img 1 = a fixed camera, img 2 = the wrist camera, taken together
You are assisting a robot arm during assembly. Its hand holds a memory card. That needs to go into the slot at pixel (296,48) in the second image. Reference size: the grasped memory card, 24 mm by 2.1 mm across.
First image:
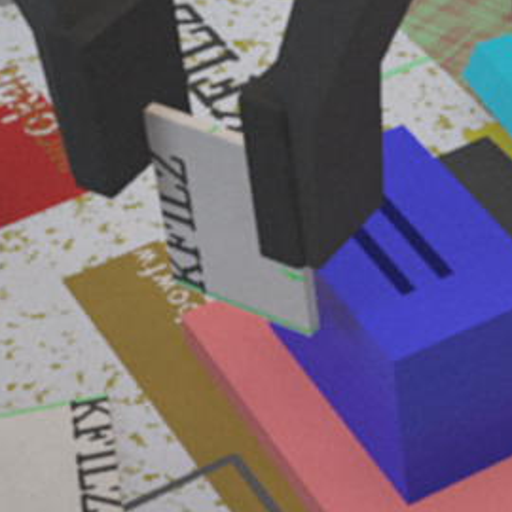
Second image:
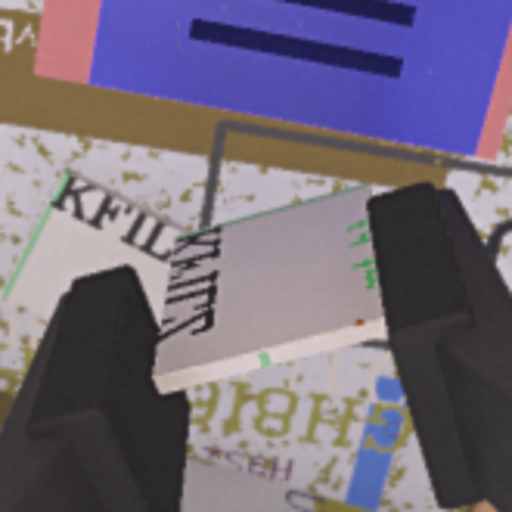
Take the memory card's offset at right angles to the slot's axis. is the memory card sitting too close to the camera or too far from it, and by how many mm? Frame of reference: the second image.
too far from the camera, 20.7 mm

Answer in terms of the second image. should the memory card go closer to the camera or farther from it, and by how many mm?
closer to the camera, 20.7 mm

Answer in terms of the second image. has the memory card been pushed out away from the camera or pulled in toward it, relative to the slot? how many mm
pushed out away from the camera, 20.7 mm

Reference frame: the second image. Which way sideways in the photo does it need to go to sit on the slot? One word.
right

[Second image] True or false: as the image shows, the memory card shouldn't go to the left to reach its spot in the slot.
True

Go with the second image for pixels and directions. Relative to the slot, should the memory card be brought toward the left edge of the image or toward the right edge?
It should be brought toward the right edge.

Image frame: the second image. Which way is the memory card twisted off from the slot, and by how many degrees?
Counterclockwise, 28°

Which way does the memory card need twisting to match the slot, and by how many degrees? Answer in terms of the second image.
Clockwise, 28°

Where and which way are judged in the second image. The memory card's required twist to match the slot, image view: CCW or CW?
CW
